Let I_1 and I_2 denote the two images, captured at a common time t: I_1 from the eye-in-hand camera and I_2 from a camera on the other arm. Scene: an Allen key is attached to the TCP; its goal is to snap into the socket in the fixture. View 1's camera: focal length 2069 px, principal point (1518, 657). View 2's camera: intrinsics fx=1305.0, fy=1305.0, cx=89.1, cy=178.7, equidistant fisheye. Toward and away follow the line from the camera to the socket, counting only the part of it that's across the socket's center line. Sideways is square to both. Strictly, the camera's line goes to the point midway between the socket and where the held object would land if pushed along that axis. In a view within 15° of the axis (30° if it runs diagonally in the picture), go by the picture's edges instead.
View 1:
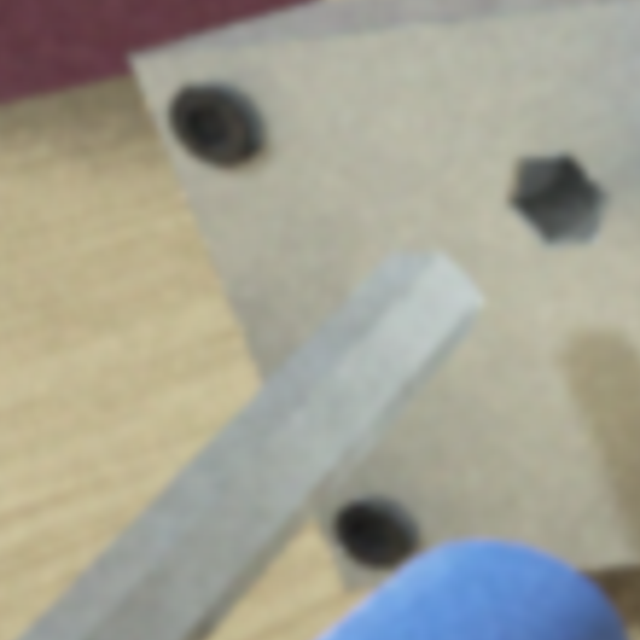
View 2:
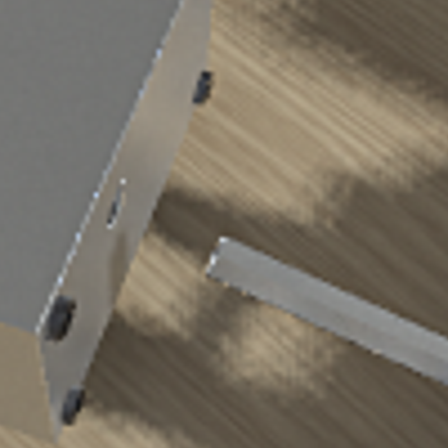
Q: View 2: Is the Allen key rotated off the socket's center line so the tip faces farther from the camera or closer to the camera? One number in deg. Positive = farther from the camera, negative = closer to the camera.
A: -10.4
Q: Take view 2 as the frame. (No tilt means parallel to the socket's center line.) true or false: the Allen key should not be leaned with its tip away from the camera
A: false
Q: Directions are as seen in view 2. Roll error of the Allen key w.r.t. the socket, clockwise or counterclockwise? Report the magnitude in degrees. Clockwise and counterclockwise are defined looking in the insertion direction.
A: 7.3° clockwise
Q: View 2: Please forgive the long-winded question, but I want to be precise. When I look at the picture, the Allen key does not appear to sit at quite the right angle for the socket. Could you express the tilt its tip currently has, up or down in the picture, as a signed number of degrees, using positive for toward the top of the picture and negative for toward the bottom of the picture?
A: +7.0°
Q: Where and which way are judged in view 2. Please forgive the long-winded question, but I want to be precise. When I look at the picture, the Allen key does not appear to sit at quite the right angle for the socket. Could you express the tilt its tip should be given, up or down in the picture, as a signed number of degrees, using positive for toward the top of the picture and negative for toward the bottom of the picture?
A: -7.0°
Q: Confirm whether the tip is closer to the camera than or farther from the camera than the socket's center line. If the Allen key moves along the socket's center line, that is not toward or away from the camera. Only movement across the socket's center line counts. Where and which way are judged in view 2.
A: Farther
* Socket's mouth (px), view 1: (557, 201)
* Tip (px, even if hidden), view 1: (434, 289)
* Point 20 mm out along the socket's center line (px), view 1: (424, 273)
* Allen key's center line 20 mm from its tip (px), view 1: (294, 444)
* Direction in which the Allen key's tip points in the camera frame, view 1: [0.04, -0.63, 0.78]
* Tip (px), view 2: (213, 255)
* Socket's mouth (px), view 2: (117, 204)
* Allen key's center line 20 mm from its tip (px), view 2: (333, 310)
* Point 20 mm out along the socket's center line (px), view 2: (243, 245)
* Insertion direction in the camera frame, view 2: [-0.93, -0.29, 0.21]
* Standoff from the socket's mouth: 0.016 m
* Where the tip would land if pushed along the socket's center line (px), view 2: (112, 222)
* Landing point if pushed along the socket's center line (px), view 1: (540, 230)
